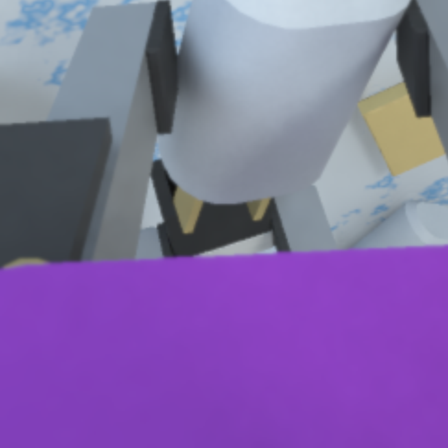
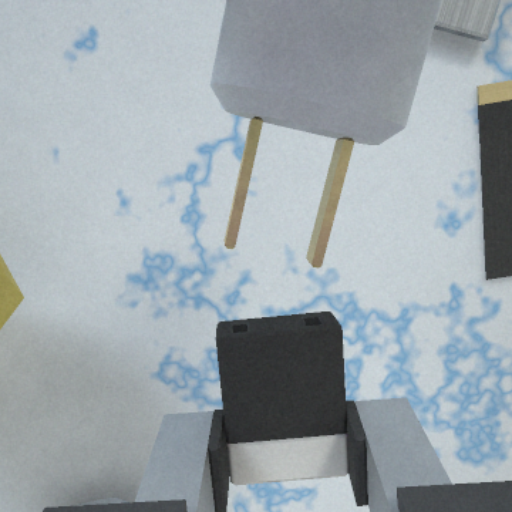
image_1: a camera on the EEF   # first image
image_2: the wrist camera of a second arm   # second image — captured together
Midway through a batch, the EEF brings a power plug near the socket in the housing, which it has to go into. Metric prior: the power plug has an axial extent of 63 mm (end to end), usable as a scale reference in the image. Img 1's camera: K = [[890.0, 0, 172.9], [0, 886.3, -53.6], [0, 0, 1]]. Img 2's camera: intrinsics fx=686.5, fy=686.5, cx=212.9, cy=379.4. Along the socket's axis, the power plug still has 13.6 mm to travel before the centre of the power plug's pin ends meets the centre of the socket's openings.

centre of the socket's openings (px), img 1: (205, 173)
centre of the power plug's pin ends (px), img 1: (216, 211)
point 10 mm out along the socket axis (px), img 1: (199, 147)
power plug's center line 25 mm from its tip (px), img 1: (248, 127)
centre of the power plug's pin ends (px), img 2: (271, 255)
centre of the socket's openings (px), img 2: (276, 323)
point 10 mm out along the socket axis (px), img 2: (271, 265)
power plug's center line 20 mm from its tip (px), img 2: (305, 112)
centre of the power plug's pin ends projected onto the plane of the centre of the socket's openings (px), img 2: (278, 345)
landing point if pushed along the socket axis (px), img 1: (224, 245)

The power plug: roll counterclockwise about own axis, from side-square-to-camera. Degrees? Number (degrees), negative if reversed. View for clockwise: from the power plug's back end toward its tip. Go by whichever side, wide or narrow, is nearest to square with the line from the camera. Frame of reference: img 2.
6

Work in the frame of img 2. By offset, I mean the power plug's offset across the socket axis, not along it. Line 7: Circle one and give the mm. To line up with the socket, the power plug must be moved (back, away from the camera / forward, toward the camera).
Back, away from the camera, 15.2 mm

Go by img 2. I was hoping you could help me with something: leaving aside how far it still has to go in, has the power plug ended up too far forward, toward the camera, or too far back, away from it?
forward

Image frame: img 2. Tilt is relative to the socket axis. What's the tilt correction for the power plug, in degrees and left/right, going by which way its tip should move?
18° right

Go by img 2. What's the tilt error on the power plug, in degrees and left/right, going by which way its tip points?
18° left

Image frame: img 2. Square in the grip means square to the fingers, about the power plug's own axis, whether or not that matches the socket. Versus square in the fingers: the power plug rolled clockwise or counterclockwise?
counterclockwise
